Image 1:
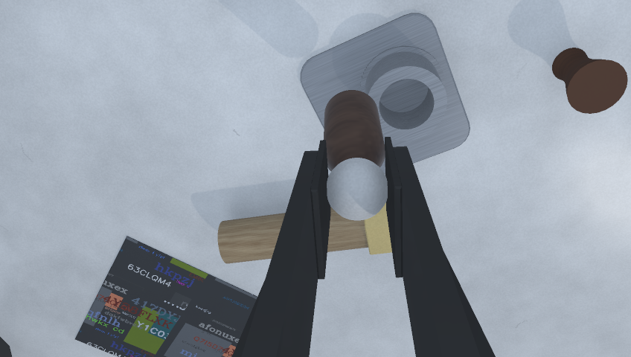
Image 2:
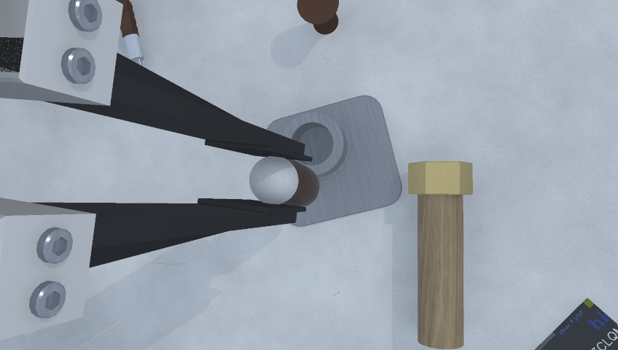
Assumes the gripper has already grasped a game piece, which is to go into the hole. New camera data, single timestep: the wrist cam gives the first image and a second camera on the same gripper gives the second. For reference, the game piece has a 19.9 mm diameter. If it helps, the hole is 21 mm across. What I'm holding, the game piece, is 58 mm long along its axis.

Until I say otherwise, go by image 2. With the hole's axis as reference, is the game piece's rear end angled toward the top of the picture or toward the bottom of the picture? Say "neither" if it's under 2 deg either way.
neither
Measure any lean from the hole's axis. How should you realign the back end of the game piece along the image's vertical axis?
Tilt it down
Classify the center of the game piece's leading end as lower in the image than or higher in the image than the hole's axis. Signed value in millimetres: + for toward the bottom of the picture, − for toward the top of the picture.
20.8
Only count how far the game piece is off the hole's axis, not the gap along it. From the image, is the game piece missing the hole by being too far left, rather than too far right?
Yes
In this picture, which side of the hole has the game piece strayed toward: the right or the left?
It has strayed toward the left.
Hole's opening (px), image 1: [406, 104]
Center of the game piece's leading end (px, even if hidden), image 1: [351, 114]
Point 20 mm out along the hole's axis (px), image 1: [412, 127]
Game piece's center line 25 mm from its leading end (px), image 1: [353, 147]
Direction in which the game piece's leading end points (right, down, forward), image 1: [0.03, -0.54, 0.84]
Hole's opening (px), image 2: [311, 143]
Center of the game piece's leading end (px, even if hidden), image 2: [298, 186]
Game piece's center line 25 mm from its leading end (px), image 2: [287, 183]
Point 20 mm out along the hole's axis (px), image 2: [304, 139]
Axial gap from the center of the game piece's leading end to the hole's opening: 10.4 mm
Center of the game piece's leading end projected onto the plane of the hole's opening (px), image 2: [302, 186]
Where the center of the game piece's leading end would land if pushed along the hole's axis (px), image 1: [351, 103]
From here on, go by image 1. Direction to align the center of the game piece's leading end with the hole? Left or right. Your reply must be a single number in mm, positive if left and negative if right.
-20.9
